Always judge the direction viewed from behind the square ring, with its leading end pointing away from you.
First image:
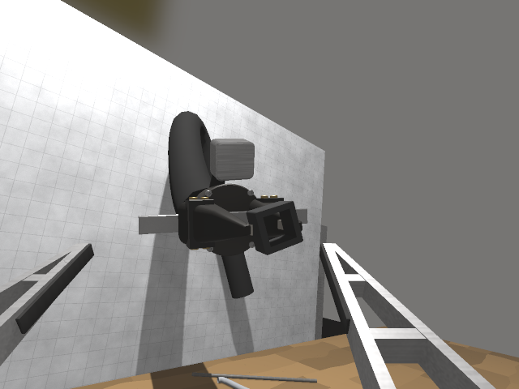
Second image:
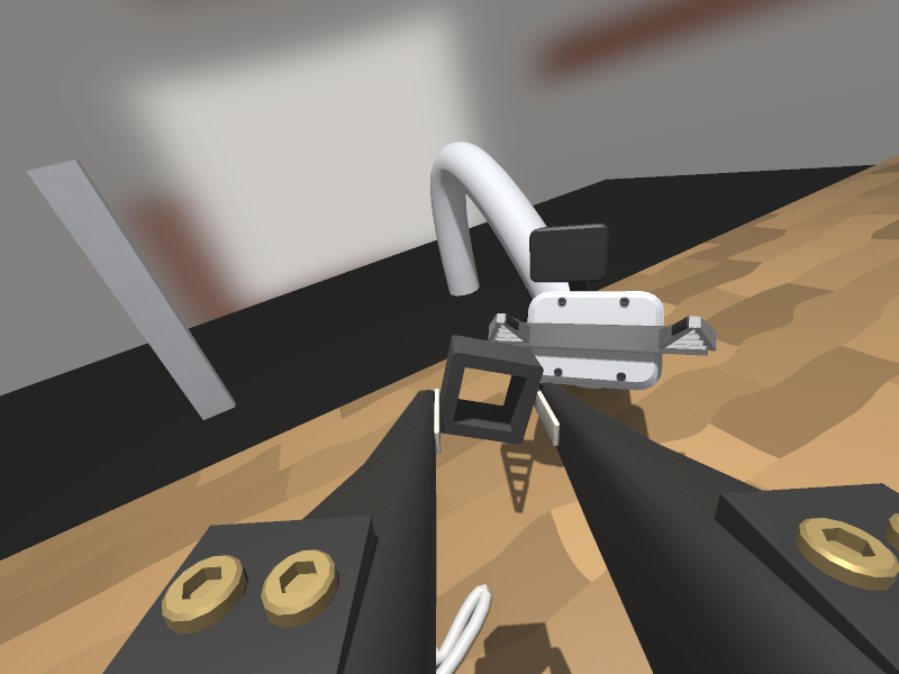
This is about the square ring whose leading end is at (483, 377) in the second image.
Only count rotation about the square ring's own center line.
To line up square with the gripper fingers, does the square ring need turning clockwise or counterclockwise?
Counterclockwise
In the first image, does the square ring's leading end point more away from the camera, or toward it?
Toward
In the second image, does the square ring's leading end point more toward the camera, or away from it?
Away
